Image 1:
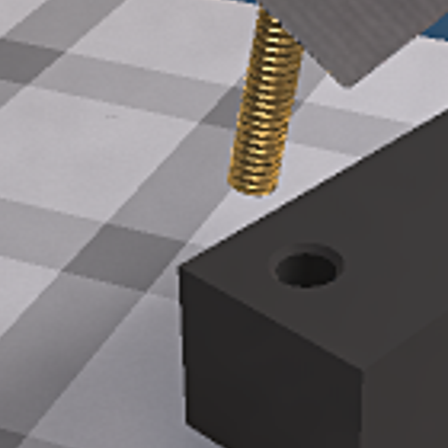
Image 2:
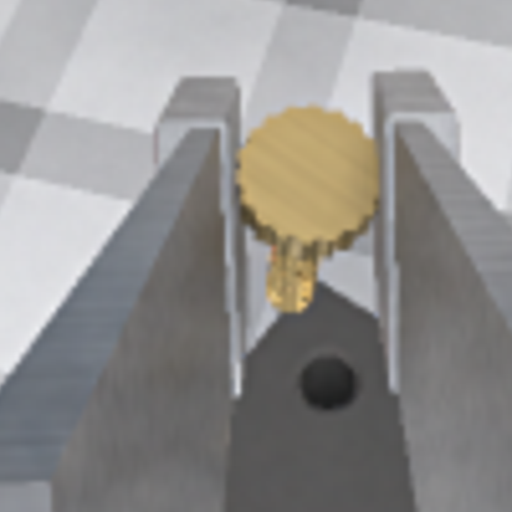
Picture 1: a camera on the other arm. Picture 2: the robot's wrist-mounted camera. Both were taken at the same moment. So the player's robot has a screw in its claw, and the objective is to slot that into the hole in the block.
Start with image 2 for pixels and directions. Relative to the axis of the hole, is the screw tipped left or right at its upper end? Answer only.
right
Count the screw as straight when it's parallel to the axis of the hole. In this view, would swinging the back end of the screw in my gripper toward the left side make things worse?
No
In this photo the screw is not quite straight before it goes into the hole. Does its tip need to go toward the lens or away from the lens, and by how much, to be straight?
Toward the lens, 10°
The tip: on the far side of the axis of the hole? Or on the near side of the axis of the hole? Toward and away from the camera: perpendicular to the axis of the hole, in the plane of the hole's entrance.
far side
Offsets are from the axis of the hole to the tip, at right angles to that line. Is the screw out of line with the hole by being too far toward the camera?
No
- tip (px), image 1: [251, 184]
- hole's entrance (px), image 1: [306, 264]
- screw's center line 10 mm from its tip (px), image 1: [266, 107]
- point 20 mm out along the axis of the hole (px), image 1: [307, 124]
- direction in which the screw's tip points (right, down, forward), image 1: [-0.21, 0.84, 0.50]
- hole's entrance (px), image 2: [327, 379]
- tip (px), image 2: [289, 291]
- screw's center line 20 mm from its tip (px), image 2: [298, 239]
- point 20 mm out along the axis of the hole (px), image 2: [327, 313]
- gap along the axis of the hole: 14 mm
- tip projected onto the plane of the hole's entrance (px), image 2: [292, 338]
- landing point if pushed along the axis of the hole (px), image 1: [253, 283]
